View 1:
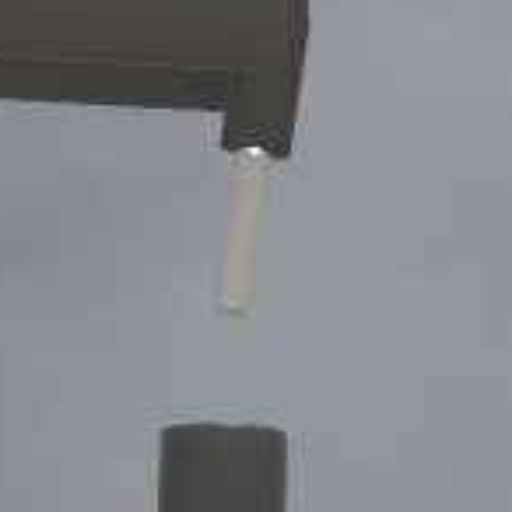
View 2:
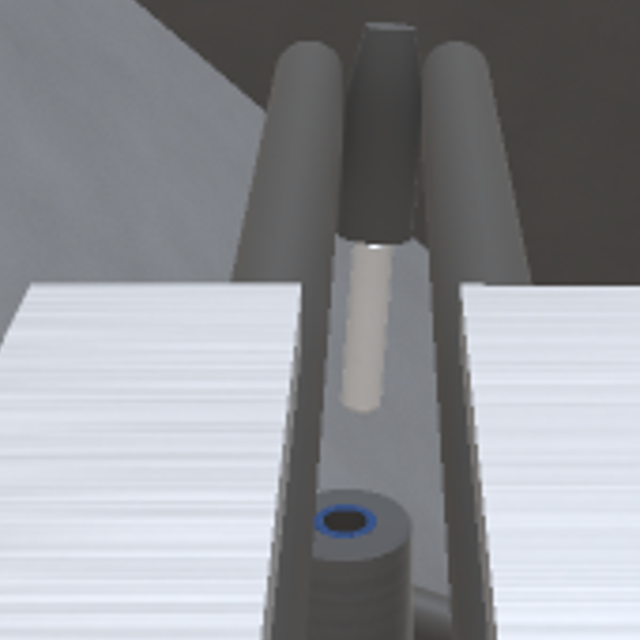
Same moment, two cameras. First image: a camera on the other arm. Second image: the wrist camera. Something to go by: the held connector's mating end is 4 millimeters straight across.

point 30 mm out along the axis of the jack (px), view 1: (232, 159)
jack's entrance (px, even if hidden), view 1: (224, 430)
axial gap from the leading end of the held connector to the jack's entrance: 12.5 mm
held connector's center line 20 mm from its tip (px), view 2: (375, 215)
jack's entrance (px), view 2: (345, 521)
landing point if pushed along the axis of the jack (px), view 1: (226, 429)
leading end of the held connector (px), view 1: (229, 314)
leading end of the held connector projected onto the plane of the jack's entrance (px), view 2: (359, 520)
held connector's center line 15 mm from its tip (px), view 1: (250, 177)
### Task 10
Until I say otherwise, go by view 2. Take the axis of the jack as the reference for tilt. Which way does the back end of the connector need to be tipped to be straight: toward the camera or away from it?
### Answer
The back end needs to be tipped toward the camera.
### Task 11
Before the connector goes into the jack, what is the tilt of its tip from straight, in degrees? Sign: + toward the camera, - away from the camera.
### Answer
+7°
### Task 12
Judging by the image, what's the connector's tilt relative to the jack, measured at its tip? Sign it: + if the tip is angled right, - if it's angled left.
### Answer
-4°
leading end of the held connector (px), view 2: (360, 408)
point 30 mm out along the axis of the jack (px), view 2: (345, 246)
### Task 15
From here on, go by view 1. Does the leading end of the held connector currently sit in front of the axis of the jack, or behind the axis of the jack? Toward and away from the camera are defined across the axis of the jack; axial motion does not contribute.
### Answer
in front
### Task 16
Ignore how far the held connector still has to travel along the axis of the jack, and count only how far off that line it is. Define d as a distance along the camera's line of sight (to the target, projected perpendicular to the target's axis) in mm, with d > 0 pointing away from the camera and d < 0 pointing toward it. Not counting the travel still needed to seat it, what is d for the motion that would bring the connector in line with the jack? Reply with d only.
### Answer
1.5
